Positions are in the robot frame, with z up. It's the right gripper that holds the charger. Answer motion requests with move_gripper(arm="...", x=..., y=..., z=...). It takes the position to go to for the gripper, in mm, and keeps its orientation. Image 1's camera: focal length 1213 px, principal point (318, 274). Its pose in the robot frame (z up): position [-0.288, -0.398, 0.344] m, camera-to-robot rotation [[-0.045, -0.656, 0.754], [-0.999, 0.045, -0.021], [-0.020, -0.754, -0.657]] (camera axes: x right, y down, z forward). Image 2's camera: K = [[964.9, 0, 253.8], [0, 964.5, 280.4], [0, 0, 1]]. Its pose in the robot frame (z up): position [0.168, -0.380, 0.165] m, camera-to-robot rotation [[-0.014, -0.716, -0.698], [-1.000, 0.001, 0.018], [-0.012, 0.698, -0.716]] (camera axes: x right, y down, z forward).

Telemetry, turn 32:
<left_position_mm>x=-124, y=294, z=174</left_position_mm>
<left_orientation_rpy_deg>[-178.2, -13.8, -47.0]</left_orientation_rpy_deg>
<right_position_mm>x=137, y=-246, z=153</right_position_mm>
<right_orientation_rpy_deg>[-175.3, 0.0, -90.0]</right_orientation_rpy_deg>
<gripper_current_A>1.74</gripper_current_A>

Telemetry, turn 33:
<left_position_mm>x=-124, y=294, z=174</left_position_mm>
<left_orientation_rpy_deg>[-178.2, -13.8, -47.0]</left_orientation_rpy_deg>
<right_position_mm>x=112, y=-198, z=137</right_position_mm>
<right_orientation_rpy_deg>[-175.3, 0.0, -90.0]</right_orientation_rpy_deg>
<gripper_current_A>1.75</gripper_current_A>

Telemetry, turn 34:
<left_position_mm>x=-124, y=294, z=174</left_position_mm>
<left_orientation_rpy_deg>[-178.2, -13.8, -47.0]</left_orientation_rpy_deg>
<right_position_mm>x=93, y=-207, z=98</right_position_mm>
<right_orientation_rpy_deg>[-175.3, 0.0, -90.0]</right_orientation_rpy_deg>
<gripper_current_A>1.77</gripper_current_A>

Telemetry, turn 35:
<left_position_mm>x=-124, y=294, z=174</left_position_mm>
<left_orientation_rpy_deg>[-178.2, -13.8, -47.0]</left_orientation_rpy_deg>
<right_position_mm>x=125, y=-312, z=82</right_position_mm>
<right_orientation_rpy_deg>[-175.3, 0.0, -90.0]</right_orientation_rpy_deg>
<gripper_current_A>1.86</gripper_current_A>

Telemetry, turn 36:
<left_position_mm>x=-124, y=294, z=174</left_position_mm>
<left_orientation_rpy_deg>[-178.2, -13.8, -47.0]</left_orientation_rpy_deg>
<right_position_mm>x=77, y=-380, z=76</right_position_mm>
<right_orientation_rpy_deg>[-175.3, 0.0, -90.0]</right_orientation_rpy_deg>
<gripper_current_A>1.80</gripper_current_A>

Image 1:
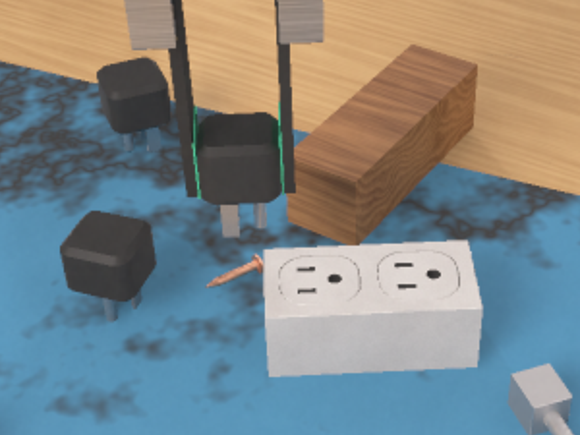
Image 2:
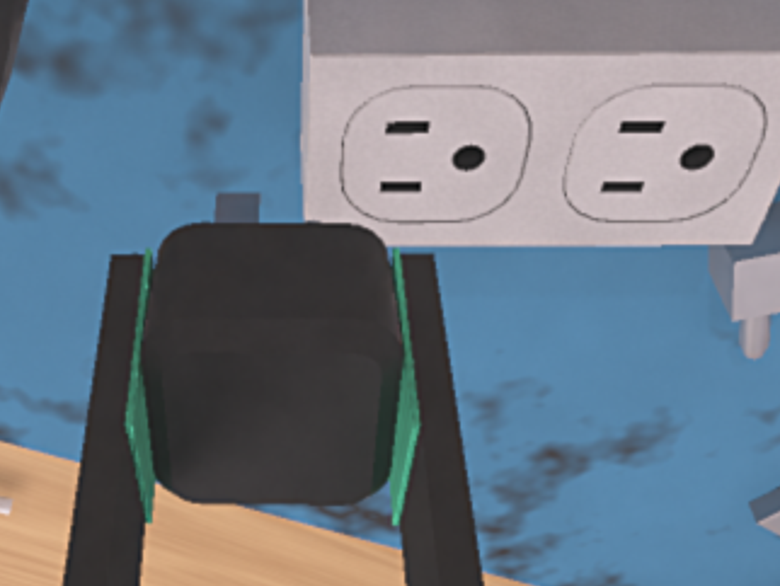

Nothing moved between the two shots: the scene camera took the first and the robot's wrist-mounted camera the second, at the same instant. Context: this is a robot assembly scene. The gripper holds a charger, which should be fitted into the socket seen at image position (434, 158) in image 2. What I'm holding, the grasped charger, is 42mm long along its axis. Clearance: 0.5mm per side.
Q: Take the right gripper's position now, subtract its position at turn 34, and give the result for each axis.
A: x=-16, y=-173, z=-22
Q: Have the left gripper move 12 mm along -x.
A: move_gripper(arm="left", x=-136, y=294, z=174)
